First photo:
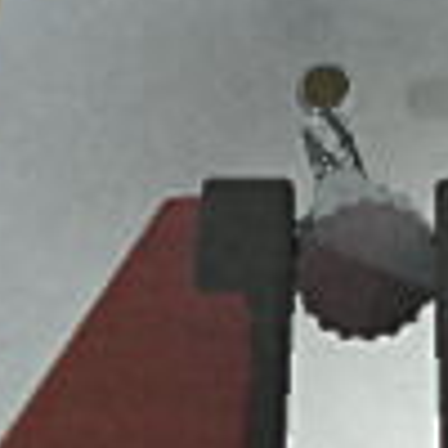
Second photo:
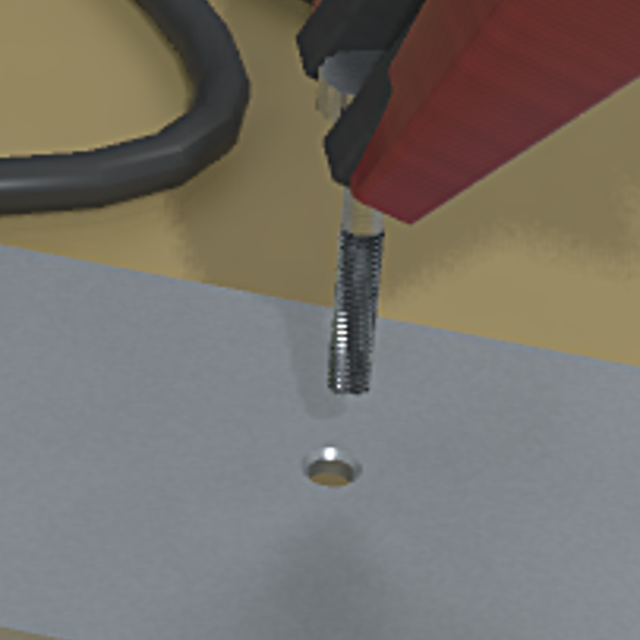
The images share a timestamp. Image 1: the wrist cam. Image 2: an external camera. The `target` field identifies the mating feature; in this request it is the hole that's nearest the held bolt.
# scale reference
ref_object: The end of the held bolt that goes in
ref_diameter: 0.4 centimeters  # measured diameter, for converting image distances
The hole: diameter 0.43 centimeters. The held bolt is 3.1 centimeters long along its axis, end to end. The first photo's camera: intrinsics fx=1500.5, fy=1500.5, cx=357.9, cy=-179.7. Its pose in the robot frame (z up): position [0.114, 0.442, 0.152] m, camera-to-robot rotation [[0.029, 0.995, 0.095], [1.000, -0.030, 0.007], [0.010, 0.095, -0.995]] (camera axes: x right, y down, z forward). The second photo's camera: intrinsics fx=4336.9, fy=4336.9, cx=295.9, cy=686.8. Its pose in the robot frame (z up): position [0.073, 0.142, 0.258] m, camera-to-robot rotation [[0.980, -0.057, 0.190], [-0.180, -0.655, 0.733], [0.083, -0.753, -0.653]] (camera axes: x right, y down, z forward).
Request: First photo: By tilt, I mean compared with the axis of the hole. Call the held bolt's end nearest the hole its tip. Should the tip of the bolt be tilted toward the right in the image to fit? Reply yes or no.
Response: yes
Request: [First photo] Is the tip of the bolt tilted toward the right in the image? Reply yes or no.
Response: no
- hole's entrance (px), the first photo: (325, 89)
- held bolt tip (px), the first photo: (324, 127)
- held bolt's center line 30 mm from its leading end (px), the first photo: (365, 265)
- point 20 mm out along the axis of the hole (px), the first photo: (322, 160)
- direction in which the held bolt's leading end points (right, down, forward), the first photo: [-0.11, -0.09, 0.99]
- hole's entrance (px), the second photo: (331, 467)
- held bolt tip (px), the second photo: (348, 387)
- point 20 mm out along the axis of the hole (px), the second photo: (351, 286)
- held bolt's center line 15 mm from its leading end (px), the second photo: (361, 238)
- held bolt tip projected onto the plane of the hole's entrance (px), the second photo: (339, 467)
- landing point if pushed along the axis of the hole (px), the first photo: (326, 97)
